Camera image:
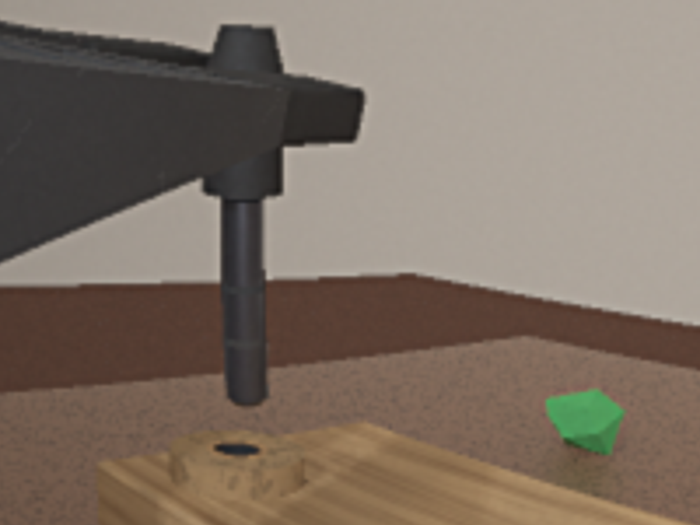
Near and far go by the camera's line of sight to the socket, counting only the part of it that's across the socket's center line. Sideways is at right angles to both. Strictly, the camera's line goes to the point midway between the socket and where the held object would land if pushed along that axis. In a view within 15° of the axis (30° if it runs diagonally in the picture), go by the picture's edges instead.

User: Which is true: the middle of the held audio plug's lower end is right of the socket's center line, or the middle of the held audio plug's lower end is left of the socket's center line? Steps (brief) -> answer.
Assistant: Bottom at [247, 401], socket at [237, 449]
Gap along the axis ≈ 6.0 mm
Pushed straight in, it lands at [247, 442]
Its miss has a component of 10.3 px right
Scale that way ≈ 6.92 px/mm
Offset = 10.3 / 6.92 = 1.5 mm
So: Right
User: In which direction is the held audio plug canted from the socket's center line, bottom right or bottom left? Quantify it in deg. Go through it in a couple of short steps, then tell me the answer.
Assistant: Bottom at [247, 401]
50 mm back along its center line: [246, 43]
If it were straight, that would be at [267, 45]
The difference has a component of 21.6 px left
At about 7.1 px/mm, that's 21.6 / 7.1 = 3.0 mm
Its top leans asin(3.0 / 50) = 3° that way, so its bottom points right
So: 3 degrees right
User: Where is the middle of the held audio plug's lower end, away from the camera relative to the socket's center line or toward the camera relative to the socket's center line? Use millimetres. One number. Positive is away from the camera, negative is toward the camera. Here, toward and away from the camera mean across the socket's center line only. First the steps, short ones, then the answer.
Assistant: Bottom at [247, 401], socket at [237, 449]
Gap along the axis ≈ 6.0 mm
Pushed straight in, it lands at [247, 442]
Its miss has a component of 7.5 px away from the camera
Scale that way ≈ 2.03 px/mm
Offset = 7.5 / 2.03 = 3.7 mm
So: 3.7
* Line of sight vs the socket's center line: 73 degrees
